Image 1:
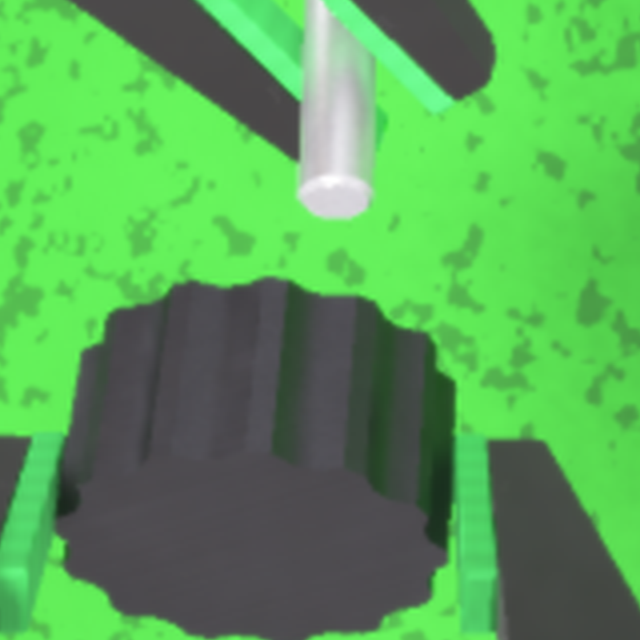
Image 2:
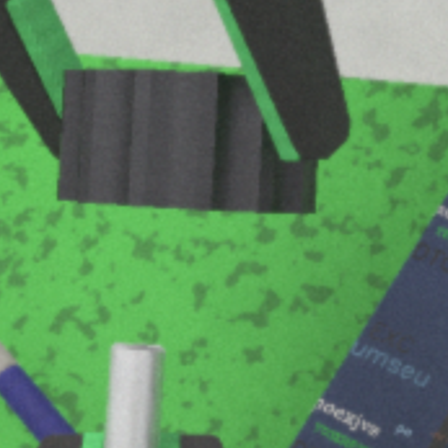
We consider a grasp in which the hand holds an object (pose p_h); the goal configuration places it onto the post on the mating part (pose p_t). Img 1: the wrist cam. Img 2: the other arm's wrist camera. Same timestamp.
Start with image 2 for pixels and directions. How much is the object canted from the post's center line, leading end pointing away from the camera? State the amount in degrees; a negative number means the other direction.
5
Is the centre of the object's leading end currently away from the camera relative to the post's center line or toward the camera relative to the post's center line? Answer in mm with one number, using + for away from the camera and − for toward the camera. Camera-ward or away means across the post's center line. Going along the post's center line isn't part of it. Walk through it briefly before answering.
Image 2: leading end at (185, 206), post at (138, 344)
Image 1: leading end at (268, 383), post at (336, 202)
Let g be the gap along the axis, d the offset away from image 2's camera, and s the offset to the right in image 2
s ≈ 4.2 mm
In image 2 it looks 15.2 mm out along the axis: 1.0 g + 0.03 d = 15.2
In image 1 it looks -4.8 mm across the axis (right is positive): 0.73 d - 0.69 s = -4.8
Solving: g = 15.3 mm, d = -2.6 mm
Final answer: -2.6
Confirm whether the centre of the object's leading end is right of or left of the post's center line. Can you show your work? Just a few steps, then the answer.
Leading end at (185, 206), post at (138, 344)
Gap along the axis ≈ 15.3 mm
Pushed straight on, it lands at (176, 347)
Its miss has a component of 38.3 px right
Scale that way ≈ 9.2 px/mm
Offset = 38.3 / 9.2 = 4.2 mm
Final answer: right
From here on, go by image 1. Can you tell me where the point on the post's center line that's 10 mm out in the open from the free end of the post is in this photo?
(333, 313)
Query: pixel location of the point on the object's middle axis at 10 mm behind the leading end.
(255, 502)
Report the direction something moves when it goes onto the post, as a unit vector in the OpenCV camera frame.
[-0.01, -0.79, 0.62]
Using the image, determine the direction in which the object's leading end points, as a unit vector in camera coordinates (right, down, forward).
[0.04, -0.74, 0.67]
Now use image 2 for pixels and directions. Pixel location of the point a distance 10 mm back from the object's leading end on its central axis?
(190, 115)
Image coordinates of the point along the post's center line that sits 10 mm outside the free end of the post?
(144, 253)
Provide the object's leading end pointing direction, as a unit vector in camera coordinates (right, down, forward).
[-0.05, 1.00, -0.03]
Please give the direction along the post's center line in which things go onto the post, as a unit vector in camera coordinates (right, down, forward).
[-0.06, 0.99, -0.11]
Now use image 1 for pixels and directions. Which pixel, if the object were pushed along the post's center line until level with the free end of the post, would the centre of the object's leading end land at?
(275, 209)
